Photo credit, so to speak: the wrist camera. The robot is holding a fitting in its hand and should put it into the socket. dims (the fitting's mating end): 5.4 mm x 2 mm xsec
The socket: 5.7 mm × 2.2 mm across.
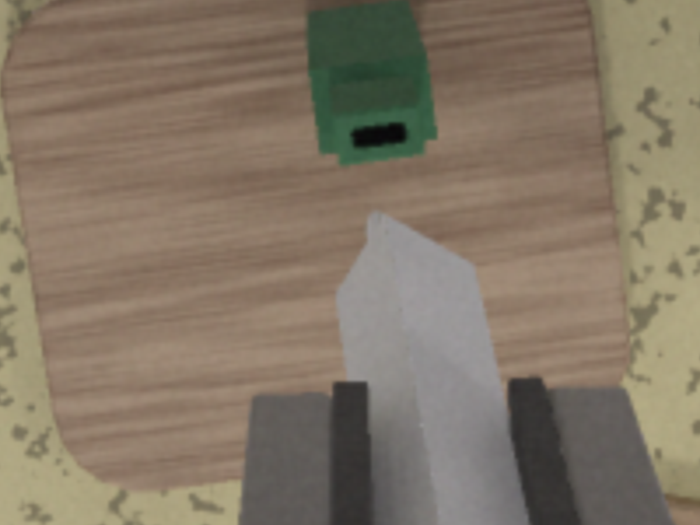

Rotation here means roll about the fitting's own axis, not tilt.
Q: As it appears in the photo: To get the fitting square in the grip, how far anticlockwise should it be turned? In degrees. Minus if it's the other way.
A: 32

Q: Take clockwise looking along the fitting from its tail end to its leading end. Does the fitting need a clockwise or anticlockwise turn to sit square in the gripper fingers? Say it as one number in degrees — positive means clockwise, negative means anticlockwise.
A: -32

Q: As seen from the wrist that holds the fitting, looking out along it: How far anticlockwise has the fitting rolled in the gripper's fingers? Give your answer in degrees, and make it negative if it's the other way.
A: -32

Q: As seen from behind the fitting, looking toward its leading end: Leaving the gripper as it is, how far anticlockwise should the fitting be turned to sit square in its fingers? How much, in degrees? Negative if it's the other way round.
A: 32
